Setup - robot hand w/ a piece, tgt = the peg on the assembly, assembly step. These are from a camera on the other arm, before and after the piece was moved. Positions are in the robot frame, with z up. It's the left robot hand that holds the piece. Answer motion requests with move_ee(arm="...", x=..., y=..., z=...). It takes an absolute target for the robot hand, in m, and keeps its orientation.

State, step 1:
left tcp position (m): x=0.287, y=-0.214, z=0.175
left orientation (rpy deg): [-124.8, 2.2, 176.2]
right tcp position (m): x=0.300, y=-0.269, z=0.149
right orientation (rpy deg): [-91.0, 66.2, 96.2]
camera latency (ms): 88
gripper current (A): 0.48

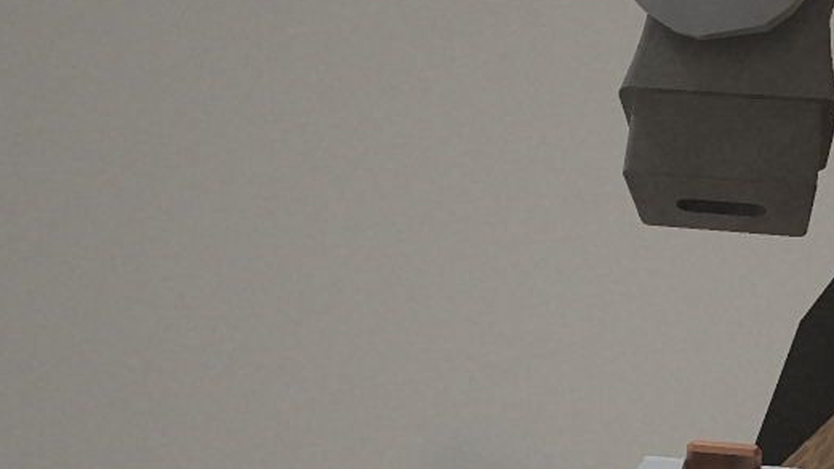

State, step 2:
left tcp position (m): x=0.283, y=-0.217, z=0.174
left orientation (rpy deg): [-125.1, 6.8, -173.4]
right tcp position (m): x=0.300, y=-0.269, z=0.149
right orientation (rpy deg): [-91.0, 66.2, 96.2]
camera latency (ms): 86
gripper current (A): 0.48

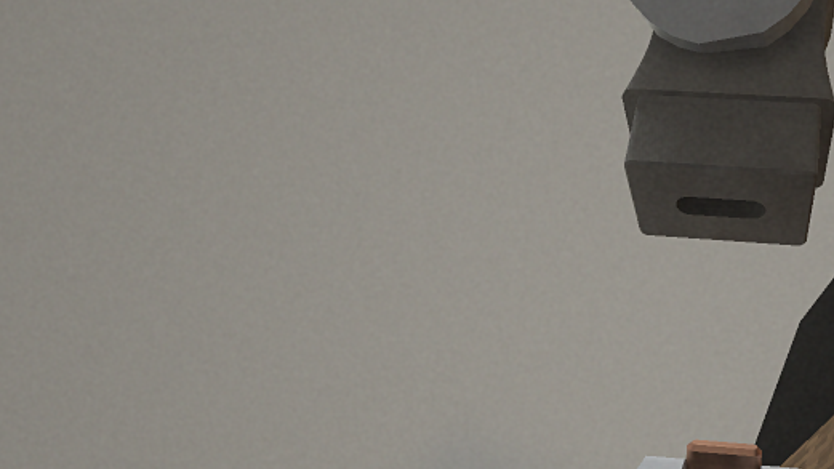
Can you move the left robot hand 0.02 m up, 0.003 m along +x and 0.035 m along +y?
move_ee(arm="left", x=0.286, y=-0.182, z=0.194)
